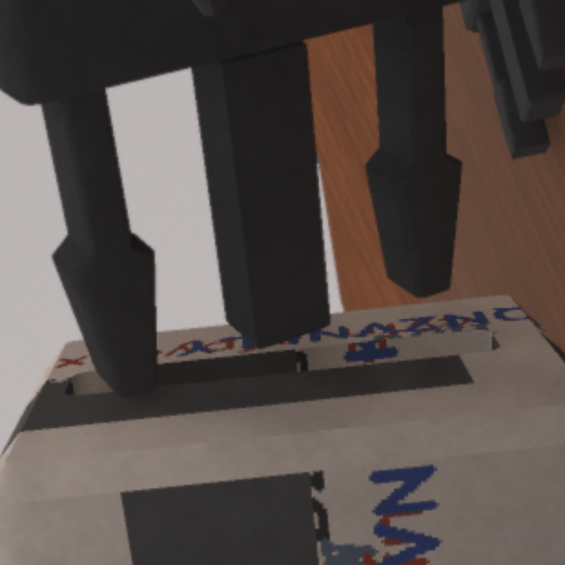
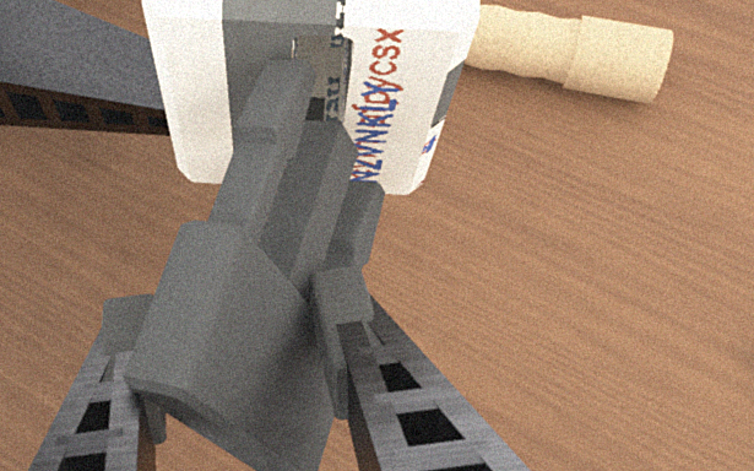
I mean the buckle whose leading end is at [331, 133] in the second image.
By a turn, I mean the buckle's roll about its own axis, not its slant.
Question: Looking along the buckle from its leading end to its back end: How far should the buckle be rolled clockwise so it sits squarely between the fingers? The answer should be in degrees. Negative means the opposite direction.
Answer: -25
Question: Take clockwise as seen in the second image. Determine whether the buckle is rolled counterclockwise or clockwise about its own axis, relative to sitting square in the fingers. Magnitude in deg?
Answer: 25 degrees counterclockwise
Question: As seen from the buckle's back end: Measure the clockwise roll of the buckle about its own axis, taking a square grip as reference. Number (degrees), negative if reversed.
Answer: -25
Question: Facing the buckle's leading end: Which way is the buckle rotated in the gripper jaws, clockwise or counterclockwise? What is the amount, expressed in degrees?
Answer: 25 degrees clockwise
